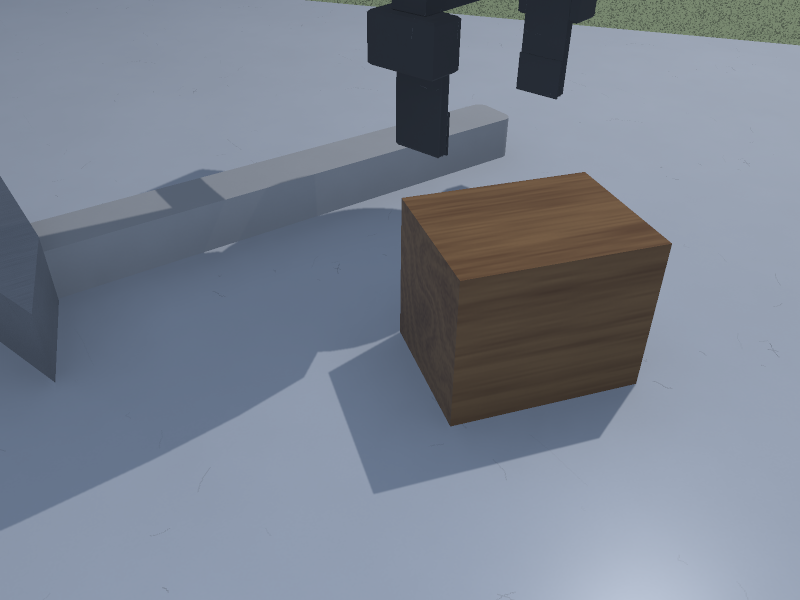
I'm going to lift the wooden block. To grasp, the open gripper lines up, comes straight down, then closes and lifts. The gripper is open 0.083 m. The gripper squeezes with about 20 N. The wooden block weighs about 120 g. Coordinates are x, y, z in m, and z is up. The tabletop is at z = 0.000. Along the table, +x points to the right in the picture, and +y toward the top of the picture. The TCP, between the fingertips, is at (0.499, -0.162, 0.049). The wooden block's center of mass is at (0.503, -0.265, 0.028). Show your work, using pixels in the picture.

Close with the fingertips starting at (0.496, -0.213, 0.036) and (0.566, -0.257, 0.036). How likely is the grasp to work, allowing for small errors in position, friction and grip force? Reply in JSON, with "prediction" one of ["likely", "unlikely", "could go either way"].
Open fingertips: (485, 201) and (703, 263)
Their height above the table: 0.036 m
Way in: clear.
The fingers overlap it by 0.020 m from their tips.
They meet a corner or a slope.
That's too steep for friction to hold.
Answer: {"prediction": "unlikely"}
